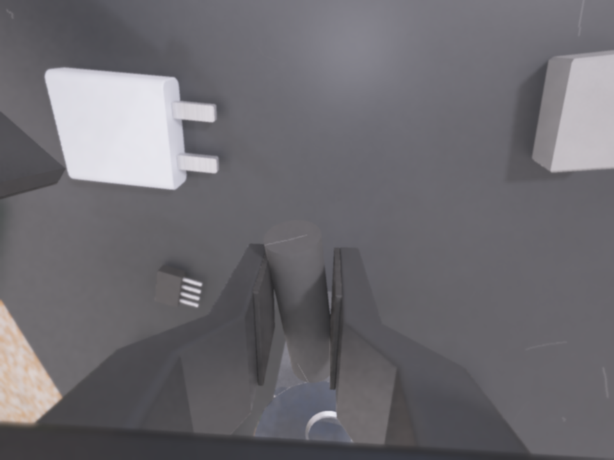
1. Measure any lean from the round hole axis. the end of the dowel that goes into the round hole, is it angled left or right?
right

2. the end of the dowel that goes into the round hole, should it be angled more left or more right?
left

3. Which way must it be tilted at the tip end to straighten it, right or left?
left

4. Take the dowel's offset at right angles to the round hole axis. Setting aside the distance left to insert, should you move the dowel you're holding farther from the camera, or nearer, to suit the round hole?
Nearer

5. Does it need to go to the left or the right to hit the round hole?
right

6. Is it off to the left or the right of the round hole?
left

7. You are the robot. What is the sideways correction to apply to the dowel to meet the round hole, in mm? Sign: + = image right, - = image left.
+6 mm

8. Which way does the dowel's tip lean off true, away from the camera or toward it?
Away

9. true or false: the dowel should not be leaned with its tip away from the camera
true

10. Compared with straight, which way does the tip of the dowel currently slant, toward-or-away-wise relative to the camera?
Away from the camera
